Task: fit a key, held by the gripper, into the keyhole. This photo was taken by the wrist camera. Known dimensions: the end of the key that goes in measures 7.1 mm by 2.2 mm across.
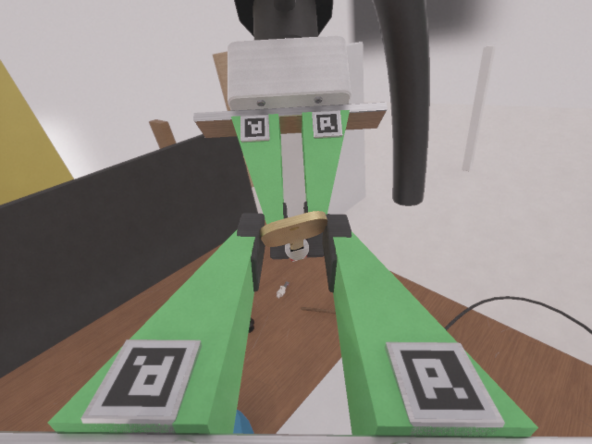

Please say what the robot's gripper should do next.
It's lined up and straight, so guide it straight in.

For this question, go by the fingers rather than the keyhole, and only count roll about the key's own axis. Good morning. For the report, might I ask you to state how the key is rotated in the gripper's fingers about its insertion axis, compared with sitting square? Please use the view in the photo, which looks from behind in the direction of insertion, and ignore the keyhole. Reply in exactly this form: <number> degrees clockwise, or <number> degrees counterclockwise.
16 degrees counterclockwise

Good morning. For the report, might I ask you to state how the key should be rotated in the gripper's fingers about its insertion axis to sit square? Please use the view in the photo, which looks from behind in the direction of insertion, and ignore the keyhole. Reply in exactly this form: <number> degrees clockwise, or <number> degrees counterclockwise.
16 degrees clockwise
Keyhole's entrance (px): (296,247)
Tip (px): (296,247)
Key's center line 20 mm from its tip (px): (295,238)
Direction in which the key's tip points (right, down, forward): [0.04, 0.31, 0.95]

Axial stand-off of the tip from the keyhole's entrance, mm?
Can't tell exactly when looking along the axis: probably 0 to 4 mm. A look from the side would help.
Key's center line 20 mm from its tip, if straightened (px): (295,237)
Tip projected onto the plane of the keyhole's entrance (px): (296,247)
